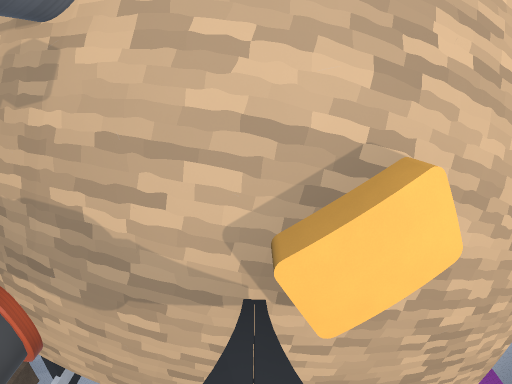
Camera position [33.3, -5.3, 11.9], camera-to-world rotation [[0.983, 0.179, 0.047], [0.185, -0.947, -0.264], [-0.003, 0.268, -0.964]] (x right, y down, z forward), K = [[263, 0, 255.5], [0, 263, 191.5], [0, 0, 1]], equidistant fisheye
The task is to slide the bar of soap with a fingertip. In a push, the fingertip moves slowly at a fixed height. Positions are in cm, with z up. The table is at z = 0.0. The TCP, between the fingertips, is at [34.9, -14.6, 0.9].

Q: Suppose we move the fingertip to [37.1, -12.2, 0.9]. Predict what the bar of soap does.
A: It slides along with almost no turn.
